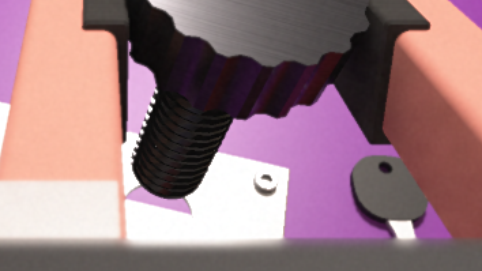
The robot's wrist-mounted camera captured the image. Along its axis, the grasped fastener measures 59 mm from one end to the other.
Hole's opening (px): [156, 213]
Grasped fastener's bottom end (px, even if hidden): [166, 167]
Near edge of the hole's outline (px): [148, 246]
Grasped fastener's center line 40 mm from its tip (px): [219, 46]
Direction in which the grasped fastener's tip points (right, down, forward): [-0.16, 0.64, 0.75]
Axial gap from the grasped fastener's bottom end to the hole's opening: 17.8 mm
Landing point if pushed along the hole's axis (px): [156, 209]
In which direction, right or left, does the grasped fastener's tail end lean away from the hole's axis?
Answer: Right
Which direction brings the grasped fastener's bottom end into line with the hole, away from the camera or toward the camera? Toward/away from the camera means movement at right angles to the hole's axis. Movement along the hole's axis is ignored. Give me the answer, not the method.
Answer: Toward
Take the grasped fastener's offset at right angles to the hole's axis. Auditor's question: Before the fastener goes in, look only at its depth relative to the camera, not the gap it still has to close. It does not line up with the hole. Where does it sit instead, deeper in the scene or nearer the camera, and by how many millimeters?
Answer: Deeper in the scene, 1.1 mm
